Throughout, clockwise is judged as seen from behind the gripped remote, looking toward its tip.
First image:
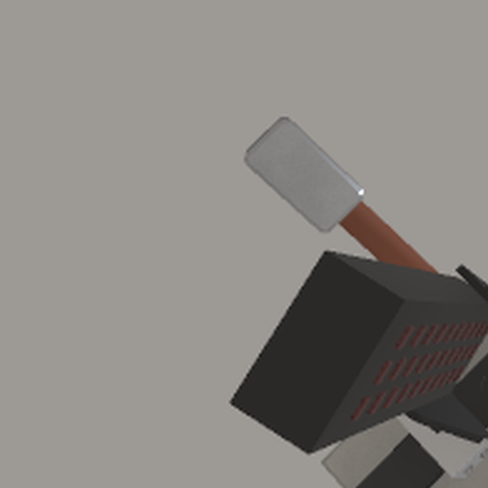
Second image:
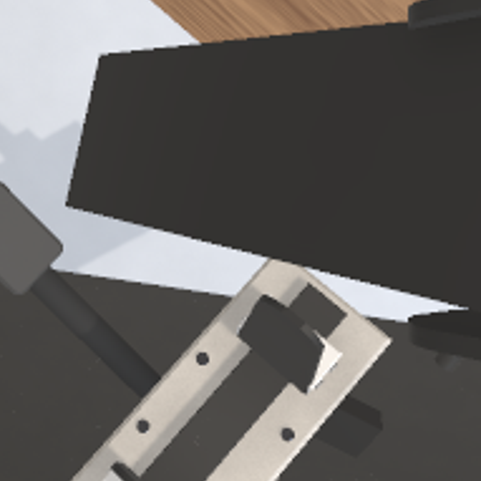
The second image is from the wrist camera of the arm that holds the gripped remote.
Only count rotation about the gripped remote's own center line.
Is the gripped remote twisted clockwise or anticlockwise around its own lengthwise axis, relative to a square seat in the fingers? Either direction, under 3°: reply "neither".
clockwise
